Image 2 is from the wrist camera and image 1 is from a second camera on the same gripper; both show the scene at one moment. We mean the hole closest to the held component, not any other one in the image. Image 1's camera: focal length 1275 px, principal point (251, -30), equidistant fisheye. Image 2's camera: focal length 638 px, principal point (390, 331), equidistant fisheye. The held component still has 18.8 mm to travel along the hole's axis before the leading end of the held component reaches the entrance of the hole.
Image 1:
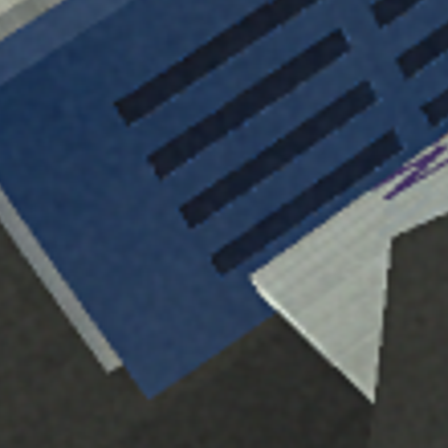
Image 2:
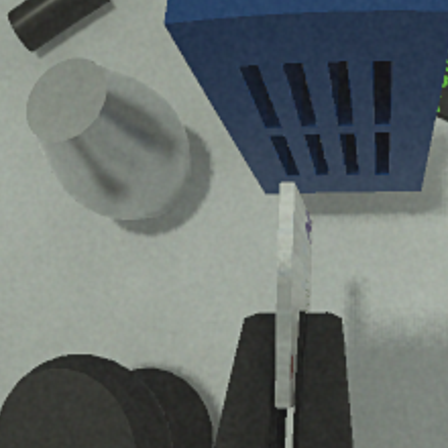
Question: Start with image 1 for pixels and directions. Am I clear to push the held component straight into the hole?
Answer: Yes. It's lined up and straight, so push it straight in.
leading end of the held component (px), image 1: (357, 209)
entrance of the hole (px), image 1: (281, 153)
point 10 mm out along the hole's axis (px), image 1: (319, 181)
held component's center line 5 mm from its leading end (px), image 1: (382, 226)
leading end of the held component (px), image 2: (298, 203)
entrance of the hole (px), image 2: (301, 98)
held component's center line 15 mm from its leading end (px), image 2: (295, 295)
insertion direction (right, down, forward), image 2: [-0.01, -1.00, 0.08]
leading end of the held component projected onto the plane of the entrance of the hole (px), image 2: (301, 98)
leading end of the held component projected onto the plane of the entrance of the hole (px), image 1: (281, 154)
